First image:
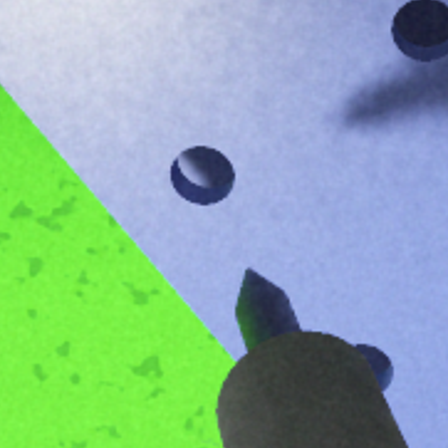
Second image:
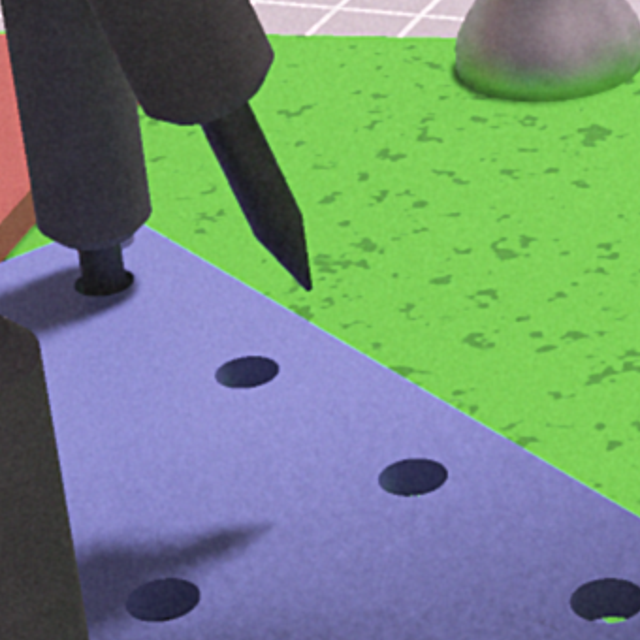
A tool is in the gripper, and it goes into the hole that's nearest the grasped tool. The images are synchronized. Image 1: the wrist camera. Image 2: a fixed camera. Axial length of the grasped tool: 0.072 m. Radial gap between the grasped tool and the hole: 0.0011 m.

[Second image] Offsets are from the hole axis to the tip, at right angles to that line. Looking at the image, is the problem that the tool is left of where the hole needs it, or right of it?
It's left of it.
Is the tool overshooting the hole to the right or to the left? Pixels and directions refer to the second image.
left
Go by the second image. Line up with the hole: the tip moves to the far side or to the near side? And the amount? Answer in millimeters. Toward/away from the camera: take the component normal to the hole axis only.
0.4 mm to the far side
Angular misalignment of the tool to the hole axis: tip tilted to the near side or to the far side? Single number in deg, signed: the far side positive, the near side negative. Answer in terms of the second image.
+0.4
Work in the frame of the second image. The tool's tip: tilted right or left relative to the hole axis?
right
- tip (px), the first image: (248, 271)
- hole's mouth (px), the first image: (202, 175)
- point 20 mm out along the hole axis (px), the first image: (171, 257)
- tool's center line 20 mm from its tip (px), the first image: (285, 371)
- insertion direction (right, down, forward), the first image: [0.04, -0.36, 0.93]
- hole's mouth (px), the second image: (413, 477)
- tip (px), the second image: (309, 289)
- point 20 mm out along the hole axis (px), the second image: (396, 313)
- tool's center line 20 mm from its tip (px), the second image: (231, 127)
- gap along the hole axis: 24.1 mm
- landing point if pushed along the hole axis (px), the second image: (332, 488)
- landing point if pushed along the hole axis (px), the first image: (276, 171)
